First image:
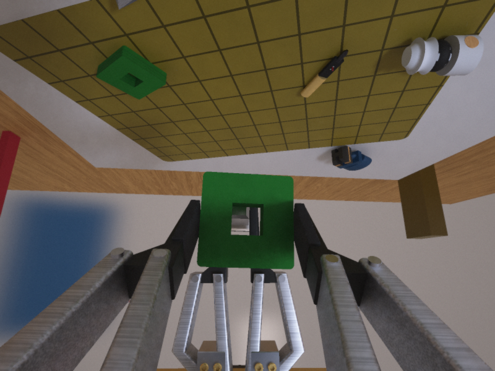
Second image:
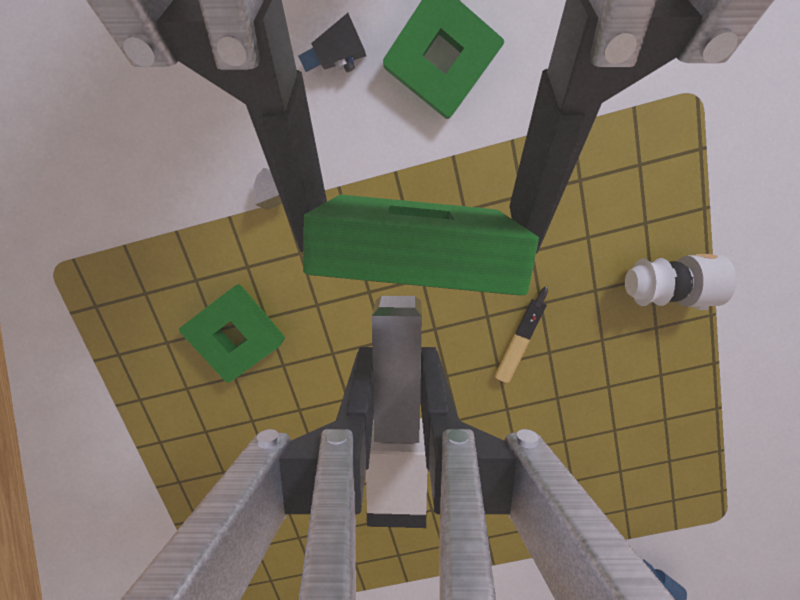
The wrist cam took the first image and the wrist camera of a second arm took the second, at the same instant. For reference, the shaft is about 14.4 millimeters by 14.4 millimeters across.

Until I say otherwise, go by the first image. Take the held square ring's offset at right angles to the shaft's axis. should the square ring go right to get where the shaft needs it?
no
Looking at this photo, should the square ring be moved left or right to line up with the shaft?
It should be moved left.
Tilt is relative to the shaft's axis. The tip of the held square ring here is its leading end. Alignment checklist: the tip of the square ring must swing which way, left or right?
right
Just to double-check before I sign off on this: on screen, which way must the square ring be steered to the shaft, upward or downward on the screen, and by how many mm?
Upward, 10.9 mm
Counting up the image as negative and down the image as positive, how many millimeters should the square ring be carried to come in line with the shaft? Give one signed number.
-10.9 mm
